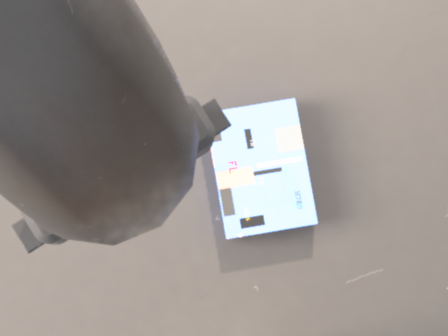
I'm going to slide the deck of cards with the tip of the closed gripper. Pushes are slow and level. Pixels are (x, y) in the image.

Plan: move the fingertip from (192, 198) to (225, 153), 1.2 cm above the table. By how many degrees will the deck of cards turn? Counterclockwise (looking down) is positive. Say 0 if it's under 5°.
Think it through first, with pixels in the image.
In the image, it goes mostly up.
The center of mass is at (260, 169).
The push's line passes left of the center of mass.
Pushing up, left of the center of mass, turns it clockwise.
Answer: -18
